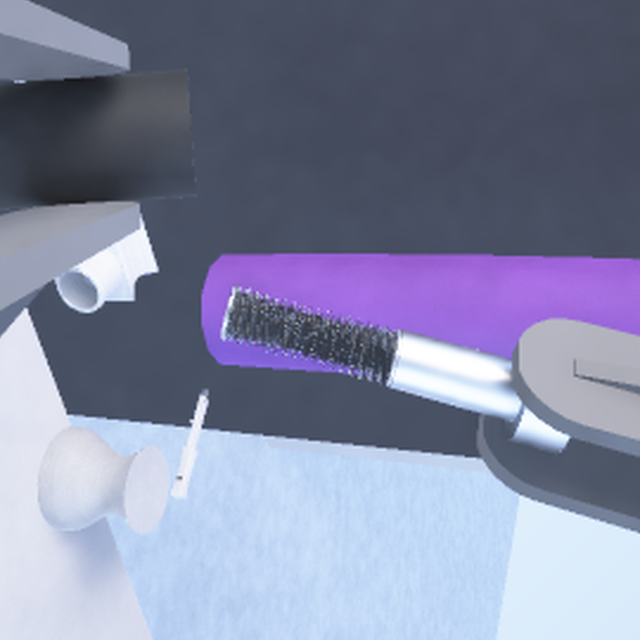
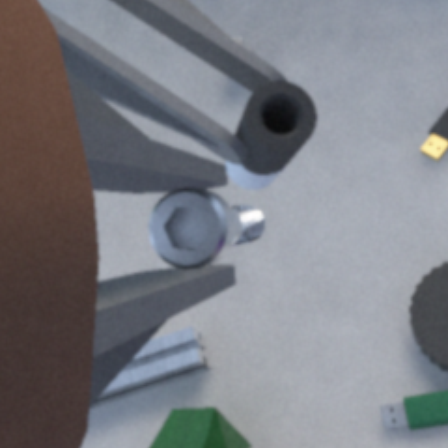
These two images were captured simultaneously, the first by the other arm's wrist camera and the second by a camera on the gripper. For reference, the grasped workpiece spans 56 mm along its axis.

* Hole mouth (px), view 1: (191, 132)
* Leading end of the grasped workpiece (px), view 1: (228, 311)
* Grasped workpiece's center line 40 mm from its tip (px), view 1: (464, 377)
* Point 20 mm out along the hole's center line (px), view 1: (316, 124)
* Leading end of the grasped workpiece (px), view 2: (247, 224)
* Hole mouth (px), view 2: (281, 115)
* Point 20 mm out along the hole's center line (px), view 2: (294, 93)
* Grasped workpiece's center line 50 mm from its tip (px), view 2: (195, 227)
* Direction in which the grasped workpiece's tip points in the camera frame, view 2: [0.21, 0.00, 0.98]
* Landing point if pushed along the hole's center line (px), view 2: (245, 226)
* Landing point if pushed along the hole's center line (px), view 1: (204, 313)
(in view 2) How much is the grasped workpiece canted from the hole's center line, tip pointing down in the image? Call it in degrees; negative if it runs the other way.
-8
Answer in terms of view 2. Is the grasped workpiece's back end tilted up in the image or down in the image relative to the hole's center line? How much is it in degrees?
Down, 8°
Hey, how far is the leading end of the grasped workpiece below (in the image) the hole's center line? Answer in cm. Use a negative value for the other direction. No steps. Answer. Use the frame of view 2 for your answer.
3.13
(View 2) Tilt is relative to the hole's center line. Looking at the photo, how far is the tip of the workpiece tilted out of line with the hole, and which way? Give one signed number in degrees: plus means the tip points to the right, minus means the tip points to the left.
18°
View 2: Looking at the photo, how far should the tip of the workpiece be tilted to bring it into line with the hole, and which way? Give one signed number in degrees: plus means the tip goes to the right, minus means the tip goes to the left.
-18°
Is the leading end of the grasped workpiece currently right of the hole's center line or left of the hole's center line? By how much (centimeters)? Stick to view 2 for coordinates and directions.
Left, 1.01 cm
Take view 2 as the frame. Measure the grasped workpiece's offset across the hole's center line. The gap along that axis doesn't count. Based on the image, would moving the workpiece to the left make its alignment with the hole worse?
Yes
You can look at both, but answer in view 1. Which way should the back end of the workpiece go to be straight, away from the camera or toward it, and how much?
Away from the camera, 9 degrees.
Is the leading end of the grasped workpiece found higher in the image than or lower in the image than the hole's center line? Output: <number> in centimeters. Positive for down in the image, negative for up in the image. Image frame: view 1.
3.02
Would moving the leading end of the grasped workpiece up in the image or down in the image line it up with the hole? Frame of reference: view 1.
Up
